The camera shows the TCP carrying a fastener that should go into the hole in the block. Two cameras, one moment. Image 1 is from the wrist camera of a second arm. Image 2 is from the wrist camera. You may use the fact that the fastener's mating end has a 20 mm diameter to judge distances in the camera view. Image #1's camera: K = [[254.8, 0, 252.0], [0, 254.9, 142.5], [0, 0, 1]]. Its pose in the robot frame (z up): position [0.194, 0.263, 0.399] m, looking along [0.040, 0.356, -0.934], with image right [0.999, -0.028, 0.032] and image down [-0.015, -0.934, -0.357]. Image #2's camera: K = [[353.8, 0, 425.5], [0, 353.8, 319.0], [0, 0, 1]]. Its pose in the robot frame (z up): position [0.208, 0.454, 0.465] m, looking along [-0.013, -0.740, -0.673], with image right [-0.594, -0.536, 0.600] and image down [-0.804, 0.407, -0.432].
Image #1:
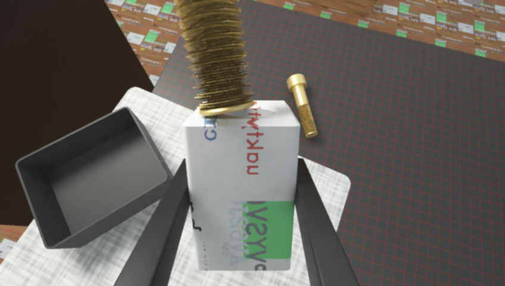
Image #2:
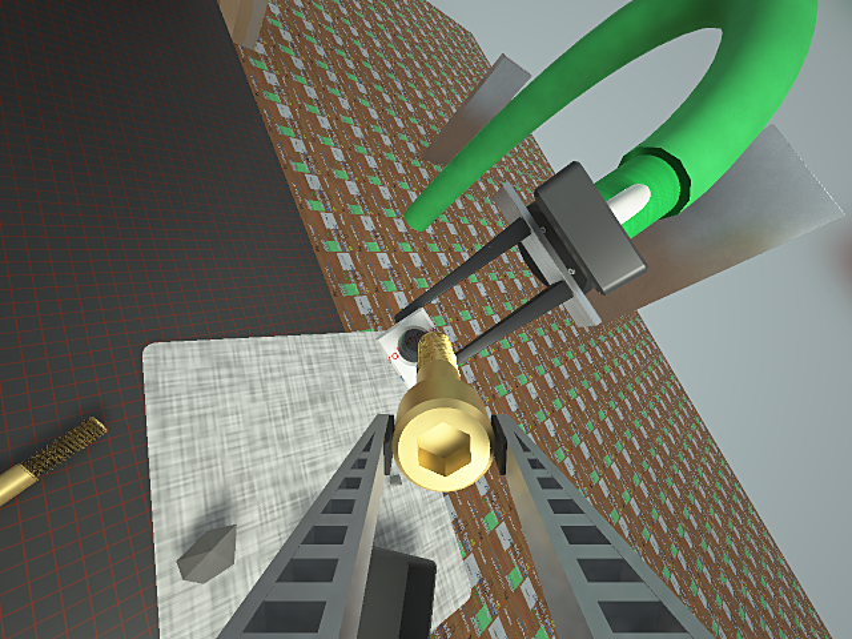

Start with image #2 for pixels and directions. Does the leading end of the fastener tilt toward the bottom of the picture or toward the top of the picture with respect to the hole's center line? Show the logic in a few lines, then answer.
Leading end at (435, 346)
50 mm back along its center line: (437, 378)
If it were straight, that would be at (437, 358)
The difference has a component of 21.0 px toward the bottom of the picture
At about 2.23 px/mm, that's 21.0 / 2.23 = 9.4 mm
Its rear end leans asin(9.4 / 50) = 11° that way, so its leading end points toward the top of the picture
Answer: up
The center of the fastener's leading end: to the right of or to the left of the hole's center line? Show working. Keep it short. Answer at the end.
Leading end at (435, 346), hole at (414, 346)
Gap along the axis ≈ 1.9 mm
Pushed straight in, it lands at (435, 346)
Its miss has a component of 20.8 px right
Scale that way ≈ 1.69 px/mm
Offset = 20.8 / 1.69 = 12.3 mm
Answer: right
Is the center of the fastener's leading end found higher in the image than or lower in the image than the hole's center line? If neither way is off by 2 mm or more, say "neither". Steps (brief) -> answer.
Leading end at (435, 346), hole at (414, 346)
Gap along the axis ≈ 1.9 mm
Pushed straight in, it lands at (435, 346)
Its miss has a component of 0.6 px toward the bottom of the picture
Scale that way ≈ 1.69 px/mm
Offset = 0.6 / 1.69 = 0.4 mm
Answer: neither
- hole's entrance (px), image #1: (249, 108)
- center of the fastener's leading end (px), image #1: (227, 109)
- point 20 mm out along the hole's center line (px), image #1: (248, 52)
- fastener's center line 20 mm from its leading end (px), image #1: (215, 47)
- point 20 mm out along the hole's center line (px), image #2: (412, 349)
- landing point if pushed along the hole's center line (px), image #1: (227, 115)
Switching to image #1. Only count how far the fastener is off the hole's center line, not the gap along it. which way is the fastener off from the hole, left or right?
left
